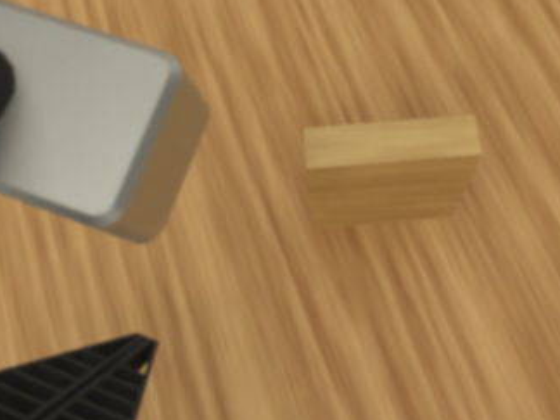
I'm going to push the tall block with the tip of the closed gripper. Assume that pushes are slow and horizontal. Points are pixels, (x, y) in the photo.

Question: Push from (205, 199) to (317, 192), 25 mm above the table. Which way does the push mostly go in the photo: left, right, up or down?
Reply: right

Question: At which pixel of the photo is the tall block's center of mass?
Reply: (385, 177)

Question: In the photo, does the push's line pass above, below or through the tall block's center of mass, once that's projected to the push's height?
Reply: Through it

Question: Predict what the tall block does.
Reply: It slides along with almost no turn.
